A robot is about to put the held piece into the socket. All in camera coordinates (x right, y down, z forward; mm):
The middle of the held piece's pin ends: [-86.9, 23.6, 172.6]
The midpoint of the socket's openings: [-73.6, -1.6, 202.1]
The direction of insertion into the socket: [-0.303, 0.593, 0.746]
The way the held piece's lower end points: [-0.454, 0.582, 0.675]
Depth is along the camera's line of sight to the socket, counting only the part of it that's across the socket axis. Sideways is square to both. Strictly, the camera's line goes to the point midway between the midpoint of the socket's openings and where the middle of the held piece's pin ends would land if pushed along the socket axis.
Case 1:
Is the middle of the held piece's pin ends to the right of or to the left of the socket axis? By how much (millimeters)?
left, 24.6 mm
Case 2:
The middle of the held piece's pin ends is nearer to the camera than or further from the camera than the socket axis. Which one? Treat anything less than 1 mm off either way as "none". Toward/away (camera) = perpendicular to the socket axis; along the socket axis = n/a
nearer
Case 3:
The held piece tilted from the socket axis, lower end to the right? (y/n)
no
